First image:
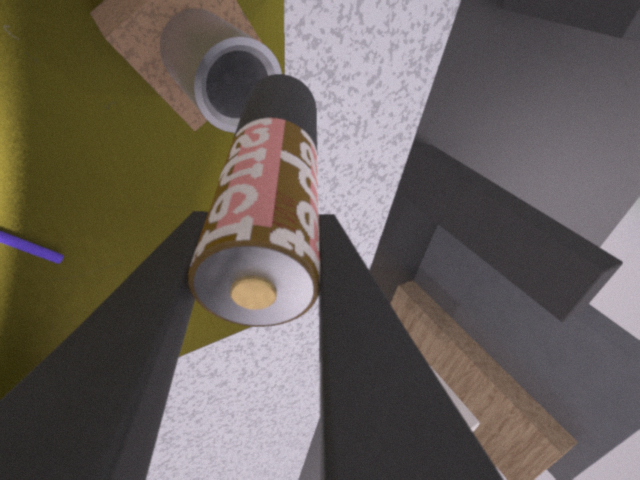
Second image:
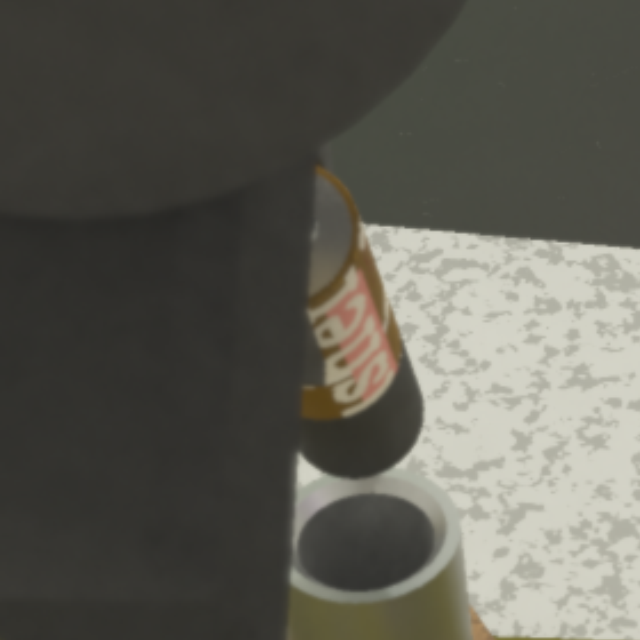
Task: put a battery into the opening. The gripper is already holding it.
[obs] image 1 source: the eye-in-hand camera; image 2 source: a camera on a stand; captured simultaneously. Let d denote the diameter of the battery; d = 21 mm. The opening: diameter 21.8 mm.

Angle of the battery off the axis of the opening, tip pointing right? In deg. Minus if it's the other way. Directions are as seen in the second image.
6
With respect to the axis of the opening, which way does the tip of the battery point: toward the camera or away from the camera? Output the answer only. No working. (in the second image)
away
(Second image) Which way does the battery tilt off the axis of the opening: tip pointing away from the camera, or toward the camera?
away
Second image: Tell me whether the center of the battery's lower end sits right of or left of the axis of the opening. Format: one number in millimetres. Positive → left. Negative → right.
-1.3
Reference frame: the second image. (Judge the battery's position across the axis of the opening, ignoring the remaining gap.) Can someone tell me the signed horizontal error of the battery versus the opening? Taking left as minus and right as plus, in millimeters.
+1.3 mm
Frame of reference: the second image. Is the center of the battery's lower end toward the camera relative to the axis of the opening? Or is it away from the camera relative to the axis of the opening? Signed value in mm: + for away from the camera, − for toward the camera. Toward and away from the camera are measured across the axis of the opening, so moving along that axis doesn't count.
4.4
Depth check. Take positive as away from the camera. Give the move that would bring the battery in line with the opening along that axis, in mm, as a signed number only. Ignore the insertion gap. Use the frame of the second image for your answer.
-4.4
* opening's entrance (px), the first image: (240, 88)
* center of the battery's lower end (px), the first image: (281, 109)
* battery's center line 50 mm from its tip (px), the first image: (265, 213)
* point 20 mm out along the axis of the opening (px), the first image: (266, 110)
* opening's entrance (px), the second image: (364, 532)
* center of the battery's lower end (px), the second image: (356, 414)
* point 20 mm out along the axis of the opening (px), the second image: (350, 437)
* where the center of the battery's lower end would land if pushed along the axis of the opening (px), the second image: (369, 511)
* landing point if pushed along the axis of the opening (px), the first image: (254, 87)
